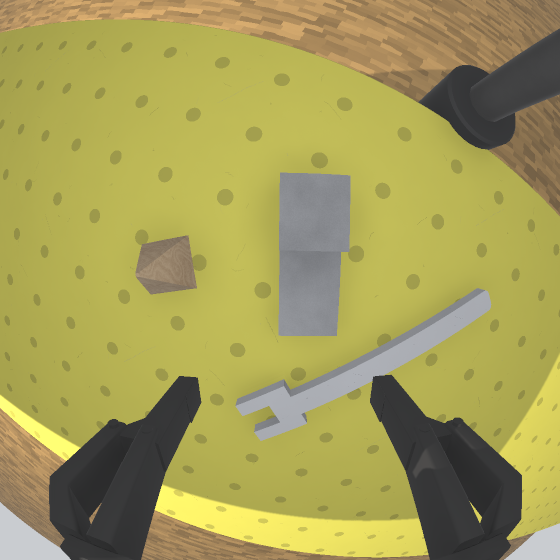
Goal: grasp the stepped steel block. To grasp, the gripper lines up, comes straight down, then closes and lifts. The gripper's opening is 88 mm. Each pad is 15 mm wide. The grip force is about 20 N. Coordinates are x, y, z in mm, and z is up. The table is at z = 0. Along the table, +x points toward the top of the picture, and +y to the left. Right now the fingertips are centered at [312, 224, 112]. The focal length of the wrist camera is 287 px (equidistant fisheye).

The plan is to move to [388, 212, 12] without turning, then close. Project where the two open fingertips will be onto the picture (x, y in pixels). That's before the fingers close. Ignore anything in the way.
[244, 235] and [355, 235]

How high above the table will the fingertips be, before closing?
12 mm

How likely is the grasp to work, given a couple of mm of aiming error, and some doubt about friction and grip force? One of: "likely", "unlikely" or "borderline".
likely

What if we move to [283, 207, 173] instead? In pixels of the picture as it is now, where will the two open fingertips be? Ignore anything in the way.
[215, 526] and [434, 510]

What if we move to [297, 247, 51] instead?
[194, 363] and [314, 364]

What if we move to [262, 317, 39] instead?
[129, 385] and [224, 395]

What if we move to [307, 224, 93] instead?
[209, 380] and [361, 379]

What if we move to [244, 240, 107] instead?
[191, 468] and [328, 473]

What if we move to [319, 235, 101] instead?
[185, 366] and [348, 367]

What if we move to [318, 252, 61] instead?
[181, 341] and [310, 343]

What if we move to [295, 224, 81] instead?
[215, 388] and [355, 387]
